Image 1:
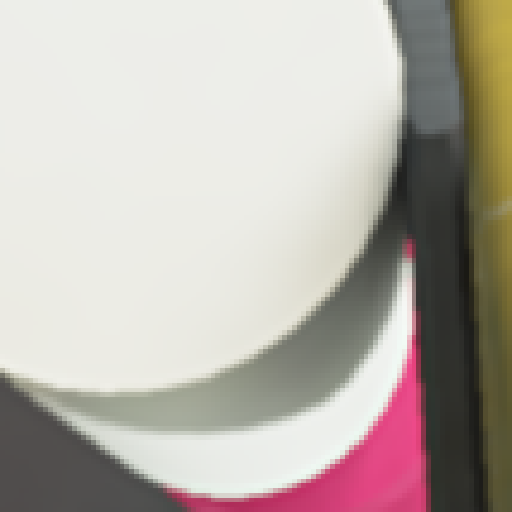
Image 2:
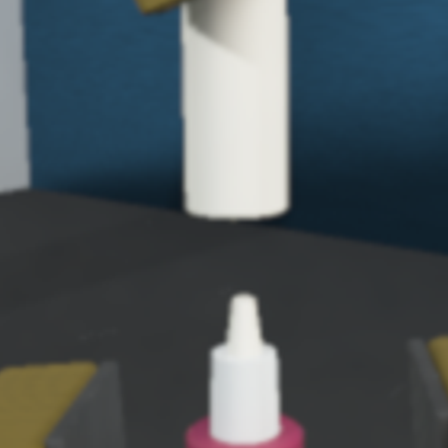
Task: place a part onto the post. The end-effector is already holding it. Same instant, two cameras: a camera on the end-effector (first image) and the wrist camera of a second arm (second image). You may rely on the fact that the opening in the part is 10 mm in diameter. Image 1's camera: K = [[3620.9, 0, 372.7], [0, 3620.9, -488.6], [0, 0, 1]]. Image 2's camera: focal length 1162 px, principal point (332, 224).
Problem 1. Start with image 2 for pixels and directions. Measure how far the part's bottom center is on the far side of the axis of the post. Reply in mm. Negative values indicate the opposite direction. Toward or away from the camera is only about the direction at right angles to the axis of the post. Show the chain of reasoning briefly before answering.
Bottom at (236, 208), post at (243, 299)
Gap along the axis ≈ 11.7 mm
Pushed straight on, it lands at (237, 296)
Its miss has a component of 2.4 px away from the camera
Scale that way ≈ 2.06 px/mm
Offset = 2.4 / 2.06 = 1.2 mm
Answer: +1.2
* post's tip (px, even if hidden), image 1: (271, 312)
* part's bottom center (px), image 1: (230, 310)
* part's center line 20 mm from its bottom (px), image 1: (197, 247)
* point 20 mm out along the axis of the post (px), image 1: (246, 254)
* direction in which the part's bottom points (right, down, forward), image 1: [0.01, 0.31, 0.95]
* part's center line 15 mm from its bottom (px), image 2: (235, 92)
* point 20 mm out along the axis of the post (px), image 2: (242, 146)
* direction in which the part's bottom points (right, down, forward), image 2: [0.00, 0.98, 0.21]
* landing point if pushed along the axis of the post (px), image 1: (246, 340)
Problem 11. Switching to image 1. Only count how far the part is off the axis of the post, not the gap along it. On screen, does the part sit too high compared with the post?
No
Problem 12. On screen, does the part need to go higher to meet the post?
Yes
